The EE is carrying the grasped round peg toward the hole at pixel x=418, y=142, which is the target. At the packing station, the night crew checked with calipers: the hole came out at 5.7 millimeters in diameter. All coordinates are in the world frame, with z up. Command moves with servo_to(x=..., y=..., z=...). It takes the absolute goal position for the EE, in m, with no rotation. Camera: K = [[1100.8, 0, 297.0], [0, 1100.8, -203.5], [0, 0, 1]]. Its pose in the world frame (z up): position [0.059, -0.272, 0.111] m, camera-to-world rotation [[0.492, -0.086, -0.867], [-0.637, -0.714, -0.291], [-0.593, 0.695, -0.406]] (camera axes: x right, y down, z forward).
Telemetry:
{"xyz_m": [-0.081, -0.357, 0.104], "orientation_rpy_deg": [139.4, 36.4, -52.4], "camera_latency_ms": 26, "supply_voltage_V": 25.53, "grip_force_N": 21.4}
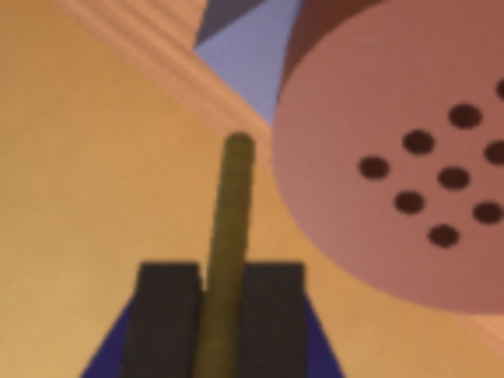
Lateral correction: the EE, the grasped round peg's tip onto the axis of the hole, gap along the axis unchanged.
servo_to(x=-0.065, y=-0.378, z=0.090)

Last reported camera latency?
26 ms
